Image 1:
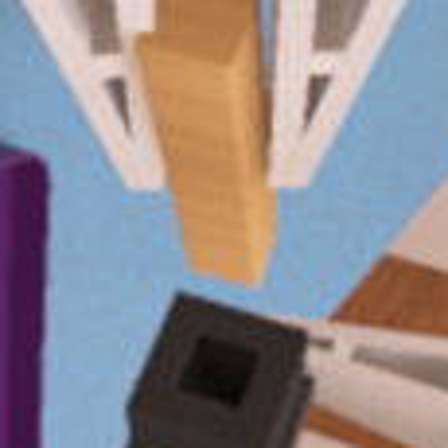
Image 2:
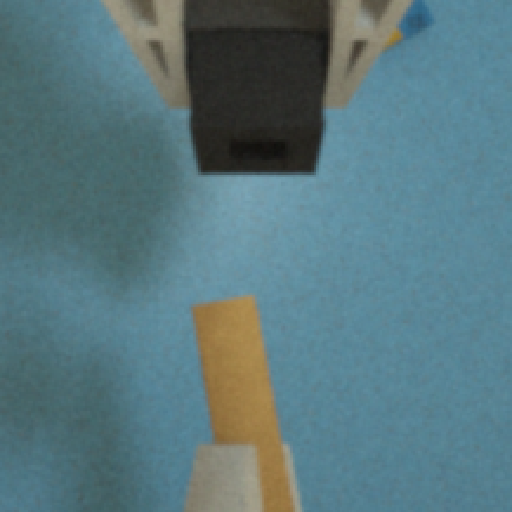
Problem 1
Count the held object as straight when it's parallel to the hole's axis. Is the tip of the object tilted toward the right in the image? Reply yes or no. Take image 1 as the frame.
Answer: yes
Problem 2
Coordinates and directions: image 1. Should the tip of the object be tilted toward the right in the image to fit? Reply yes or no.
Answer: no
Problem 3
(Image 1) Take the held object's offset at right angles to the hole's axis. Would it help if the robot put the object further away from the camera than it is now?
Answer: No
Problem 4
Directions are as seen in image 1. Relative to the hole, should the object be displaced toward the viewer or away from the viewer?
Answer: Toward the viewer
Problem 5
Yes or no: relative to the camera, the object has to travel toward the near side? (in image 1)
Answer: Yes
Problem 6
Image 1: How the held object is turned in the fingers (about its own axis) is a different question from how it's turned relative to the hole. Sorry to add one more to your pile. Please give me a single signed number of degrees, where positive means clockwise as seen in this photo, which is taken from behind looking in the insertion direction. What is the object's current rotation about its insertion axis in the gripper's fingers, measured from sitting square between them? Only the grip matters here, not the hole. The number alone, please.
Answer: 18
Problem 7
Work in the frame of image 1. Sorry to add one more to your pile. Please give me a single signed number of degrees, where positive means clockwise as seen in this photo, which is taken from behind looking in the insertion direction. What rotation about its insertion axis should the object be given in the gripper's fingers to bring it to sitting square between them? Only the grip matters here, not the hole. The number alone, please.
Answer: -18
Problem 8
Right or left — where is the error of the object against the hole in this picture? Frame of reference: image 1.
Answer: Right
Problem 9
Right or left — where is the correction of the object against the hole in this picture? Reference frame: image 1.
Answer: Left
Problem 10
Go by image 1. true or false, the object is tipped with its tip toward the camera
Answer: false
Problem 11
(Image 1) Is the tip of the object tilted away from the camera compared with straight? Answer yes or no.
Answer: yes
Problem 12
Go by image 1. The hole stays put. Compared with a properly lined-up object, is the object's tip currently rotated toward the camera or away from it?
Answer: The tip is rotated 9° away from the camera.
